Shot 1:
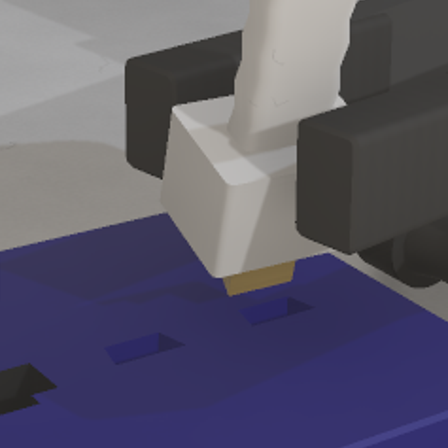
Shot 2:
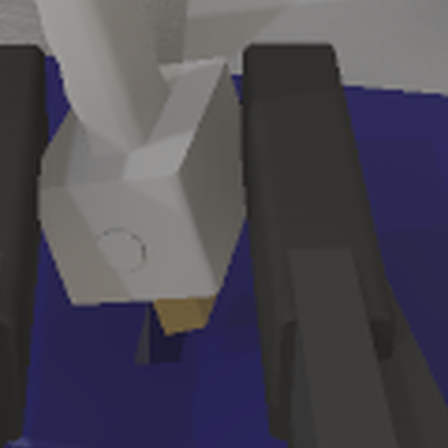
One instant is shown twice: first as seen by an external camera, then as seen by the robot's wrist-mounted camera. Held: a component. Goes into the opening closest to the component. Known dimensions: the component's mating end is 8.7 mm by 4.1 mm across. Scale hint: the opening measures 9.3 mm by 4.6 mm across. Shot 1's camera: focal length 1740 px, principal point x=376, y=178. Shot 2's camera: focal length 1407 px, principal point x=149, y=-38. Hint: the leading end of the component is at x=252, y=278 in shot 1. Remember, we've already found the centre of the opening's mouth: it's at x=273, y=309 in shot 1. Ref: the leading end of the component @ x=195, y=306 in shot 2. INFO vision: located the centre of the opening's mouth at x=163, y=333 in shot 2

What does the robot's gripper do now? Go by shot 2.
Tilt the component's top 17° right and 6° closer to the camera, pivoting on its tip. Twist it 5° counterclockwise, as seen from its top. Shift the component 3.2 mm left and 0.6 mm closer to the camera. Then guide it straight in.
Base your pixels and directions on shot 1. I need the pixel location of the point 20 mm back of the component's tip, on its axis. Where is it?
x=275, y=148
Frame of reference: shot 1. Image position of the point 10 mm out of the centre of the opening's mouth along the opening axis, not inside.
x=275, y=234
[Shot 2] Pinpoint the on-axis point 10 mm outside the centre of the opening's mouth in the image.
x=163, y=259
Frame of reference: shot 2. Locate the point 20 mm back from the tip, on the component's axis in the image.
x=138, y=143
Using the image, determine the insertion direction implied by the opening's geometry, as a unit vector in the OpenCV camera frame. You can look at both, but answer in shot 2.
[0.00, 0.87, 0.49]
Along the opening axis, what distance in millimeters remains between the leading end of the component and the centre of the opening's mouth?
3.3 mm
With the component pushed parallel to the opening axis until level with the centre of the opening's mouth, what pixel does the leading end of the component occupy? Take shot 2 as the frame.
x=194, y=329
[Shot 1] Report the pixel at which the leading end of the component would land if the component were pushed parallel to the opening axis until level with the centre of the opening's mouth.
x=251, y=302
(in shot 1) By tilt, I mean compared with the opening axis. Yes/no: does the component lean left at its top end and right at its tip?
no
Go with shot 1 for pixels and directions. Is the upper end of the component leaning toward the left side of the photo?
No
